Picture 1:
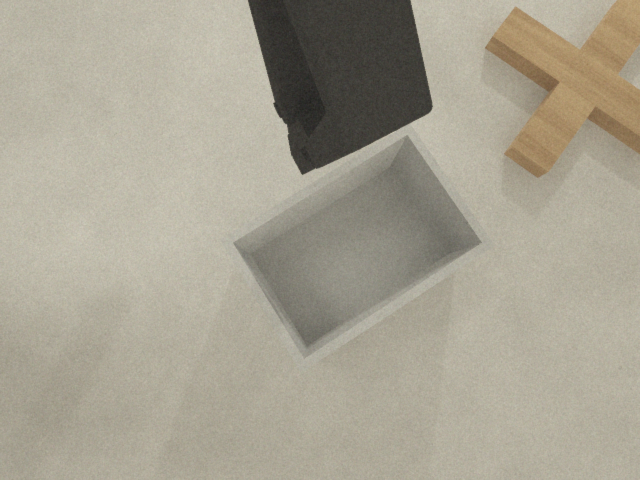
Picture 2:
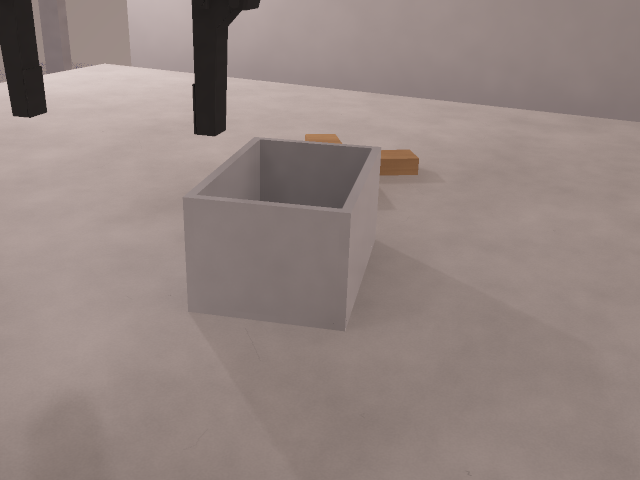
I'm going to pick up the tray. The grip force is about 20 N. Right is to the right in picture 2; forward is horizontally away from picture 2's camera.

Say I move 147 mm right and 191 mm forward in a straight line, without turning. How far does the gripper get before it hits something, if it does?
All the way
